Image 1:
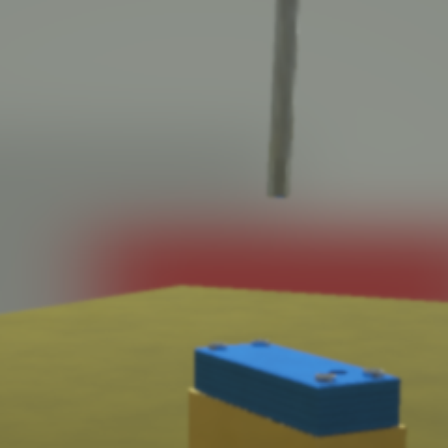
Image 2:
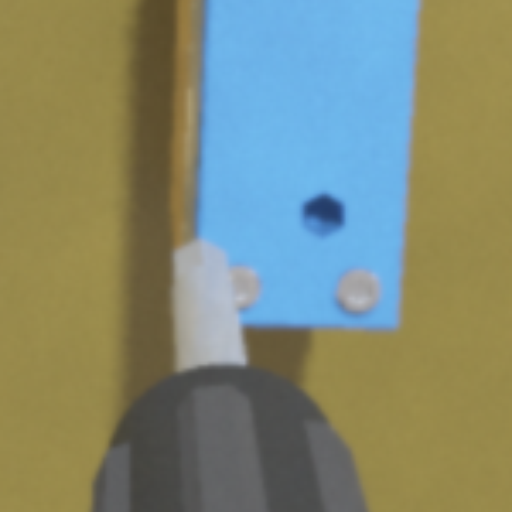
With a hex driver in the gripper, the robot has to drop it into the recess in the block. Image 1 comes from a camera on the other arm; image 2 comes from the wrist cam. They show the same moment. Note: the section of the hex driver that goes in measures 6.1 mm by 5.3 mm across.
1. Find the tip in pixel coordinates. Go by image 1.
[278, 196]
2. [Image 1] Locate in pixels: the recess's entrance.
[338, 372]
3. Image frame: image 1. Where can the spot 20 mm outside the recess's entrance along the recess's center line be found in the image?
[339, 301]
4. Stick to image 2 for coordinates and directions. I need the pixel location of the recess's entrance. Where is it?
[323, 215]
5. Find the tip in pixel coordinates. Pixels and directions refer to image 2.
[199, 265]
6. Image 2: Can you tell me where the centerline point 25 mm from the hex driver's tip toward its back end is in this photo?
[209, 346]
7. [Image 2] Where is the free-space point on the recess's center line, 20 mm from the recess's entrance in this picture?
[339, 250]
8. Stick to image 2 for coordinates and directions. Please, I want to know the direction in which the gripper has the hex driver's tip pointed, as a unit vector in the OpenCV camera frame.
[0.00, -0.28, 0.96]
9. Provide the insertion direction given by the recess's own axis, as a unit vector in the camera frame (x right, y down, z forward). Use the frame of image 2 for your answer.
[0.00, -0.22, 0.98]
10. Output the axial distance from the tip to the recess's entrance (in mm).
48.4 mm
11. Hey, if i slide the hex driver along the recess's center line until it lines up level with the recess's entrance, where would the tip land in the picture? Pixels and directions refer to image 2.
[187, 178]
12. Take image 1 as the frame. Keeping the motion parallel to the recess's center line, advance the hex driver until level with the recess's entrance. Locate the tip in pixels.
[275, 375]
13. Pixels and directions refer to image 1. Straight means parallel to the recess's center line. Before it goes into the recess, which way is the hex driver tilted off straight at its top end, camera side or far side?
Camera side
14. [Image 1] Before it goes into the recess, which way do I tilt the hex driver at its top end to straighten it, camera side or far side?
Far side
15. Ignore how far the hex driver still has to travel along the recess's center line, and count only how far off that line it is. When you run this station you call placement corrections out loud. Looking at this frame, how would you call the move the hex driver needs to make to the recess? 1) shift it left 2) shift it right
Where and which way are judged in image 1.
2
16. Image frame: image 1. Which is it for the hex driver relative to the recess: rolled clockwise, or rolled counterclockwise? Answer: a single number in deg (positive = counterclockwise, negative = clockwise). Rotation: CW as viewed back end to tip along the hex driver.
2
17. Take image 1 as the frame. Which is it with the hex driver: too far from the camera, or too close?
Too close to the camera, 5.9 mm.
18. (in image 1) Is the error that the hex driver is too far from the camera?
No
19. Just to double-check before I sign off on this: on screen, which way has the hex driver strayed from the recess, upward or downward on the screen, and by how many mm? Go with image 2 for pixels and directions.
Upward, 4.9 mm
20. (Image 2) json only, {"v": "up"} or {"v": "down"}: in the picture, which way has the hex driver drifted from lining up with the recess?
{"v": "up"}
